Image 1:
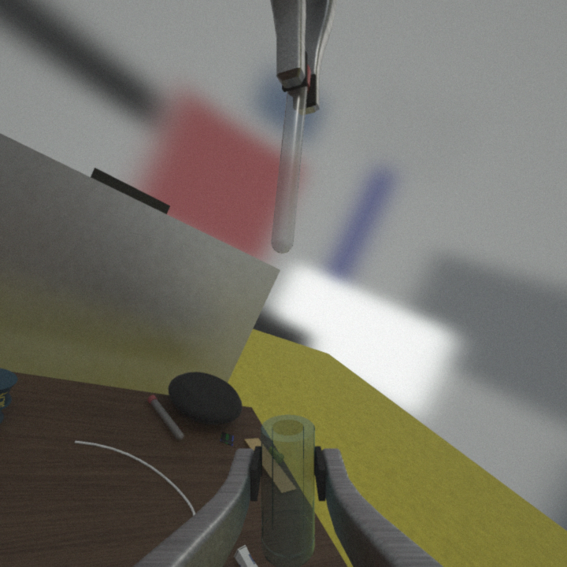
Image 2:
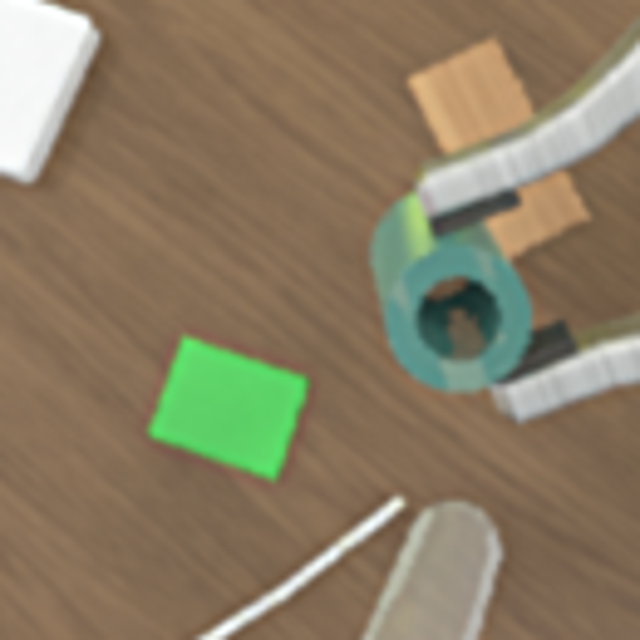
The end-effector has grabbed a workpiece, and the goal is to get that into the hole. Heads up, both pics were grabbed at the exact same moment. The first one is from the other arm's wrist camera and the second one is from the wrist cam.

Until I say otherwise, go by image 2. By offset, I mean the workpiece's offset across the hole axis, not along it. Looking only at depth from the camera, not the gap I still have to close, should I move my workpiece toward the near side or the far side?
Toward the near side.
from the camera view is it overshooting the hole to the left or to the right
to the left
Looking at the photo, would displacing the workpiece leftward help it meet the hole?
No
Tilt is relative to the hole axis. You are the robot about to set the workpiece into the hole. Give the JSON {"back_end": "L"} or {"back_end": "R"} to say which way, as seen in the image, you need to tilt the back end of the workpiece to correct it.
{"back_end": "R"}
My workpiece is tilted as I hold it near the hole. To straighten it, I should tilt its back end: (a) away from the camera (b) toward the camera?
a
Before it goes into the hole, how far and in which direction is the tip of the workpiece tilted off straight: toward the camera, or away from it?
5° away from the camera
